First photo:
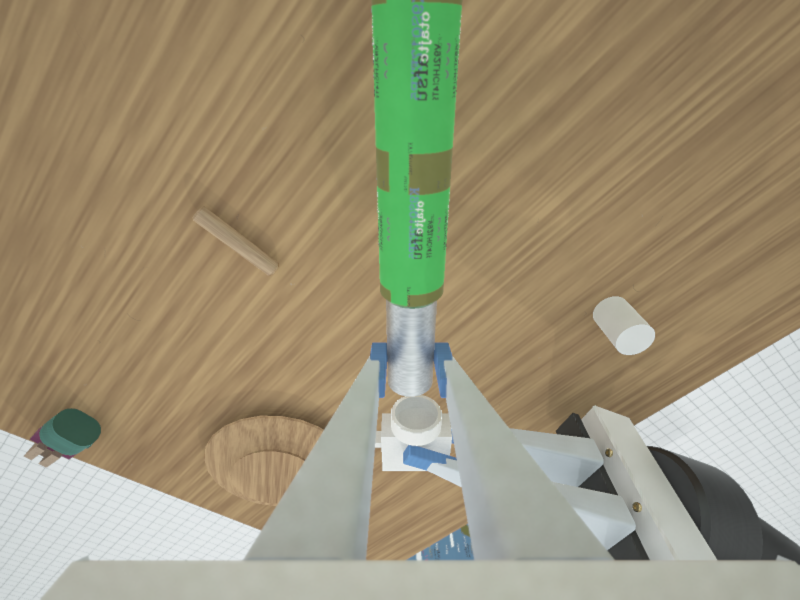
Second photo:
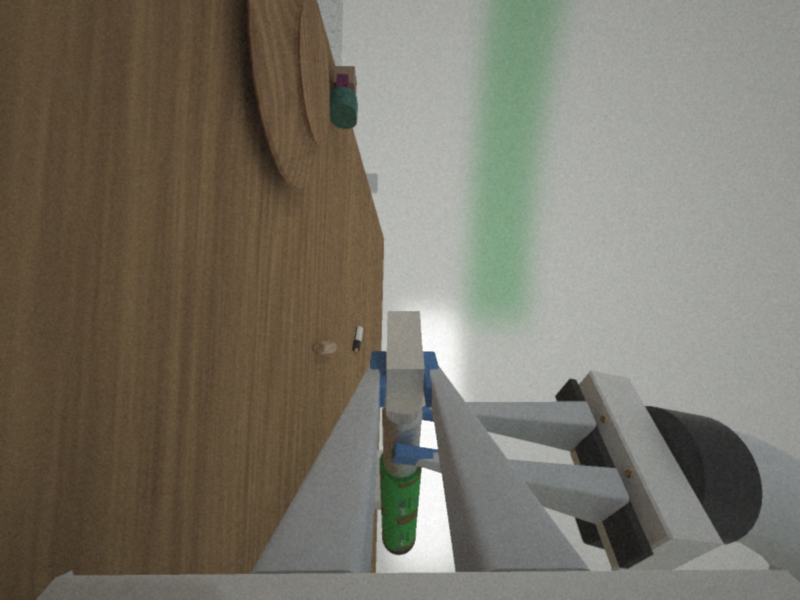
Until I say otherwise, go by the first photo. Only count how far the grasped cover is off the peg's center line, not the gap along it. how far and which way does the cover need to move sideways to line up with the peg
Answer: 3.4 mm left
